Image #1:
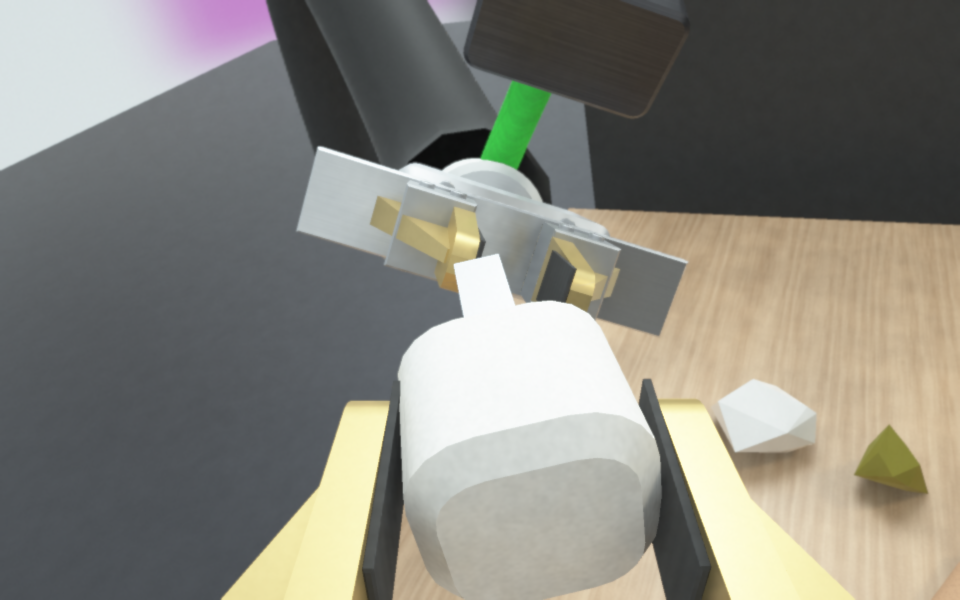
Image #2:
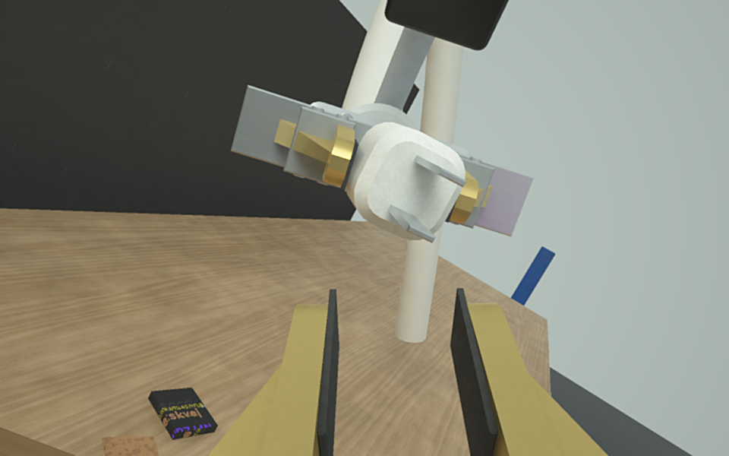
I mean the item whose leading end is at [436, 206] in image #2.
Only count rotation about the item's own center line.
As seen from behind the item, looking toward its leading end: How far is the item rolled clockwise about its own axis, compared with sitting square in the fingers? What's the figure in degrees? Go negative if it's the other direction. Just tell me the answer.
-10
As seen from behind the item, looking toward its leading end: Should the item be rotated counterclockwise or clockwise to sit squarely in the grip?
Clockwise
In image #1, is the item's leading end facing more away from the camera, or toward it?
Away
